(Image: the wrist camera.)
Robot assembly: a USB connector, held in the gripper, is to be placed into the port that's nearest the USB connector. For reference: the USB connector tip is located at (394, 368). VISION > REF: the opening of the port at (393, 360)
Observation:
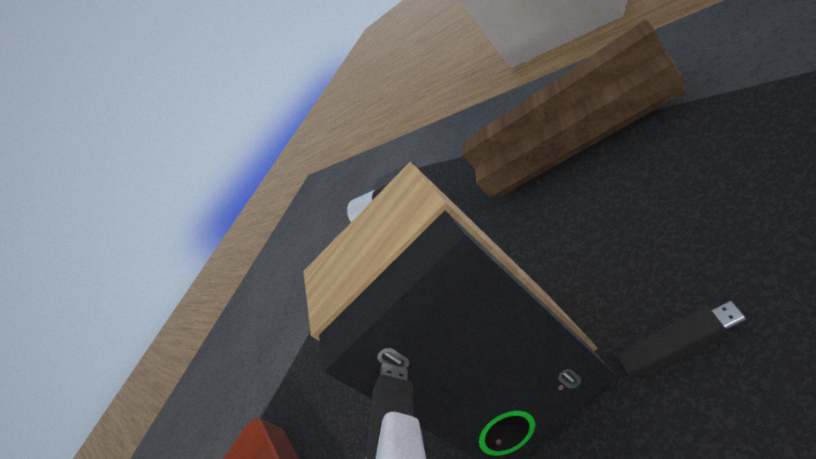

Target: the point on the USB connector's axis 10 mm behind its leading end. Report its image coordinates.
(392, 394)

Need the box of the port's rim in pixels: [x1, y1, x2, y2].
[381, 351, 405, 368]

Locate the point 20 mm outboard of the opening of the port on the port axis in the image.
(410, 410)

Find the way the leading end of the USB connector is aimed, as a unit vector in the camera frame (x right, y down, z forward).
[0.02, -0.47, 0.88]

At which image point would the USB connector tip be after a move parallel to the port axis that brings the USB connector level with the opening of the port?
(392, 363)

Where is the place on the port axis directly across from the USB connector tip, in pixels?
(395, 364)

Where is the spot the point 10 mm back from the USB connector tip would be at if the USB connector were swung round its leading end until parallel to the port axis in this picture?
(402, 392)

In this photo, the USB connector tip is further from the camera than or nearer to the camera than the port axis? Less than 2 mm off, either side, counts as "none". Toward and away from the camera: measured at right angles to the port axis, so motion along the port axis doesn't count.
none

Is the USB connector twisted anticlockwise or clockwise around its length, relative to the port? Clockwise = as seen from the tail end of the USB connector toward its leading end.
Anticlockwise

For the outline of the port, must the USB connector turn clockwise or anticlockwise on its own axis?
Clockwise

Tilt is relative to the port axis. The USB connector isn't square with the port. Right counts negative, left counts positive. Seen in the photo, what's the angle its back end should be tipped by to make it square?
-16°

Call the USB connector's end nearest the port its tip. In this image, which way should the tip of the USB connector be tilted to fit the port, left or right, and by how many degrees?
Left, 16 degrees
